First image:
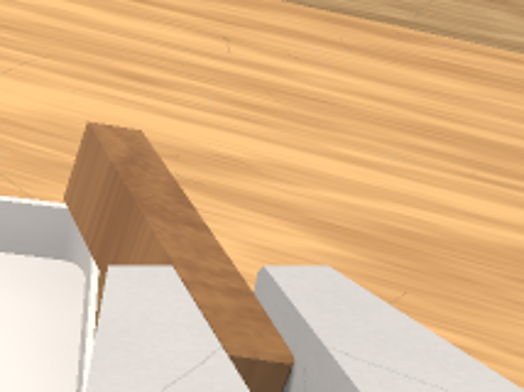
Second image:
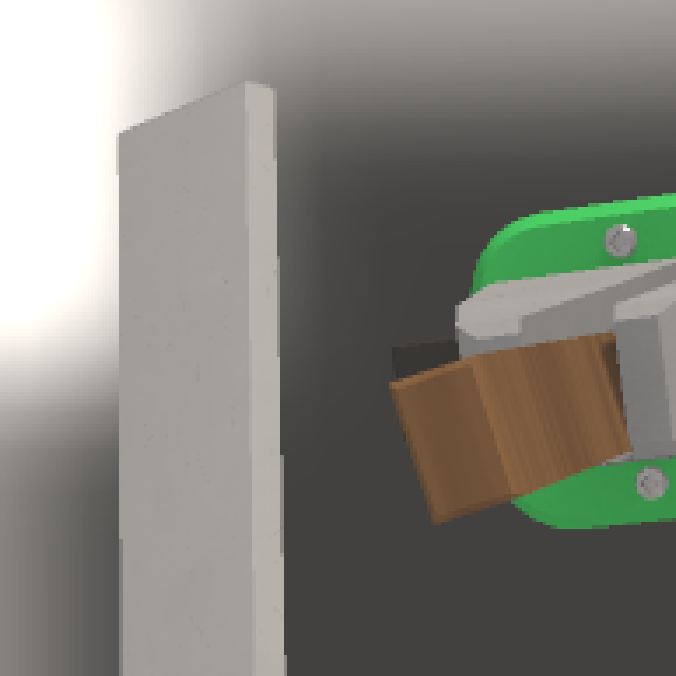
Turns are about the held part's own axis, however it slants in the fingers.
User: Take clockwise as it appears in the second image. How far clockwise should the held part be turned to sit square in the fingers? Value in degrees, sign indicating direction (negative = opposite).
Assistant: 11

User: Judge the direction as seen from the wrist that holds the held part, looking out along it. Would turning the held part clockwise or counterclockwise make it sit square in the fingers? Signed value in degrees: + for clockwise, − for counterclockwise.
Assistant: -11
